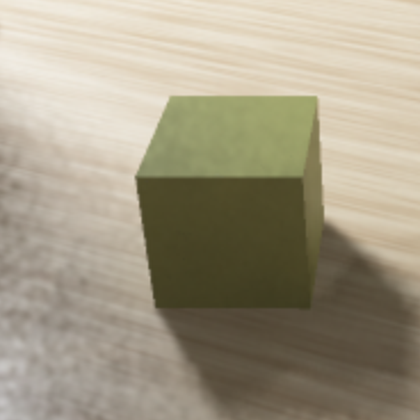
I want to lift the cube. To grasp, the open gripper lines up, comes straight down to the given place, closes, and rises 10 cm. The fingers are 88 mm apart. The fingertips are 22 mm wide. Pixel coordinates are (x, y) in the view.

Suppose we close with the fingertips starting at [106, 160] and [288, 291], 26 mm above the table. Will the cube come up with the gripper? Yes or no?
No
